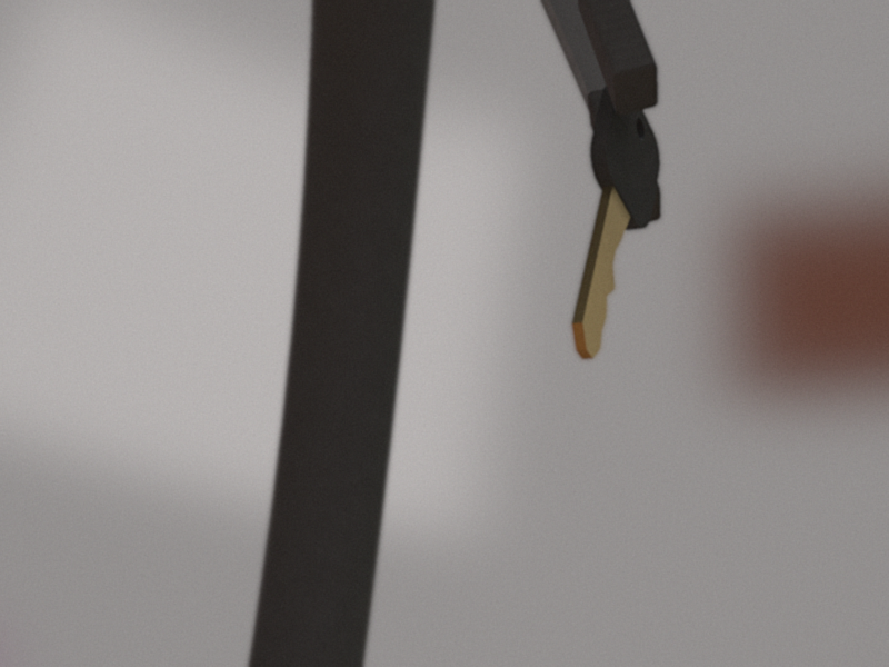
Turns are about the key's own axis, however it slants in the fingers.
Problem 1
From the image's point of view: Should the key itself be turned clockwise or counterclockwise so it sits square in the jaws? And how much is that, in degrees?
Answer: clockwise, 18.3°
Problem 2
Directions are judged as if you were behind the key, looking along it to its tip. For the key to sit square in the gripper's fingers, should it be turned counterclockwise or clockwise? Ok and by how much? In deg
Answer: counterclockwise, 18.3°
